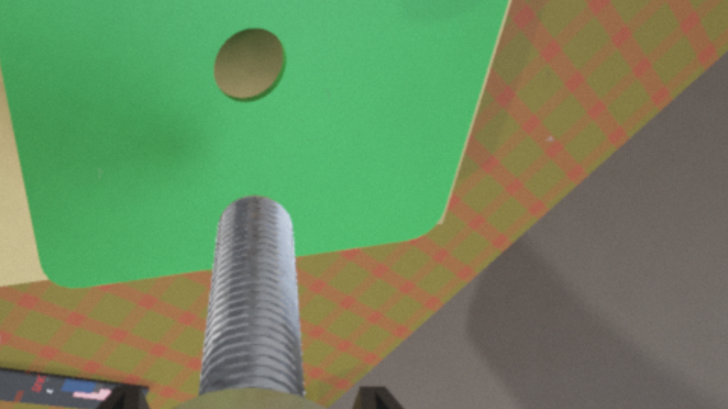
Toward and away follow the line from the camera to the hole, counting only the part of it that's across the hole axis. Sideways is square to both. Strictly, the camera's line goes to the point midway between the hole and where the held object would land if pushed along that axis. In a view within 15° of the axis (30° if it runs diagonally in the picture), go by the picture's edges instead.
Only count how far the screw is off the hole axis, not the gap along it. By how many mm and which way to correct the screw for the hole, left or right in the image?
16 mm right

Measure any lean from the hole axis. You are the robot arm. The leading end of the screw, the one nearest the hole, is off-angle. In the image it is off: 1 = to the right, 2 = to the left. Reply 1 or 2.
1

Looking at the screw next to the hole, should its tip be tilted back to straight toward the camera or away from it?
Its tip should be tilted back toward the camera.

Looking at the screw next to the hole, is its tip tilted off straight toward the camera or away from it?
Its tip is tilted off away from the camera.

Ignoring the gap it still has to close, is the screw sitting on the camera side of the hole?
No

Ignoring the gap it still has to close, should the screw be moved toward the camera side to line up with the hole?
Yes

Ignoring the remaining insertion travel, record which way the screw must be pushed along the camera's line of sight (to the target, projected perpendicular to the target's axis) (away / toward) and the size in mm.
Toward, 12 mm
